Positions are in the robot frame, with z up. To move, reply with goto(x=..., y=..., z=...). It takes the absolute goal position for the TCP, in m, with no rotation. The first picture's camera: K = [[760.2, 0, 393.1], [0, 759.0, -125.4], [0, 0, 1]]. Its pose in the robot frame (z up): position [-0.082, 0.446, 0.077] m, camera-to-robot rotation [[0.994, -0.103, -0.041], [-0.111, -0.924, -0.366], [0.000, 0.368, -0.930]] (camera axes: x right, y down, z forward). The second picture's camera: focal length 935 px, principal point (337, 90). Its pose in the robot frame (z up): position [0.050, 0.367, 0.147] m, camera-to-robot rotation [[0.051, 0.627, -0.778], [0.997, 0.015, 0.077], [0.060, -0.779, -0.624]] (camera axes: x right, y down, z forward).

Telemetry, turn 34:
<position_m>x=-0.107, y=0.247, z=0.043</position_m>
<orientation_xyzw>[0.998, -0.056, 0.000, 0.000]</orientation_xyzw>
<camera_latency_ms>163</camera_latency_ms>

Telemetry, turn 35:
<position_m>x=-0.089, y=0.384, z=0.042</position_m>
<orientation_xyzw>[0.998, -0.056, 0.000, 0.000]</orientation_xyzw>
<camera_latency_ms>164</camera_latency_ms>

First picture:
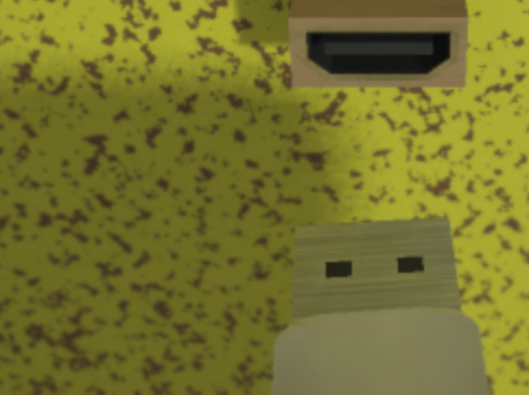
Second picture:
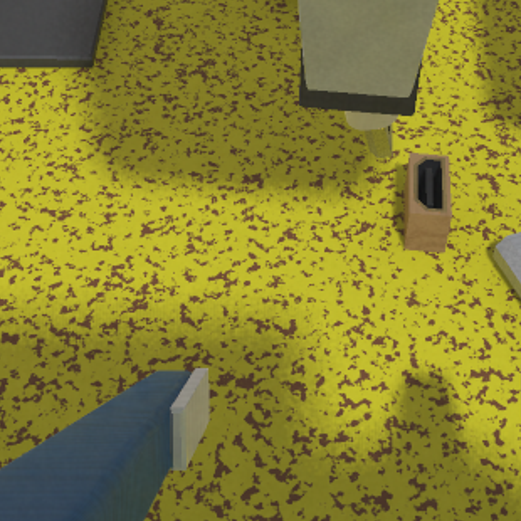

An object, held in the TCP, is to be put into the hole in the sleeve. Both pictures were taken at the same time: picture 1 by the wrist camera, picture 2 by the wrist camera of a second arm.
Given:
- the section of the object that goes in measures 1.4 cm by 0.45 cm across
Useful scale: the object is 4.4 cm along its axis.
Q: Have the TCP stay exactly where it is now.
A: goto(x=-0.089, y=0.384, z=0.042)

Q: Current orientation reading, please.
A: [0.998, -0.056, 0.000, 0.000]
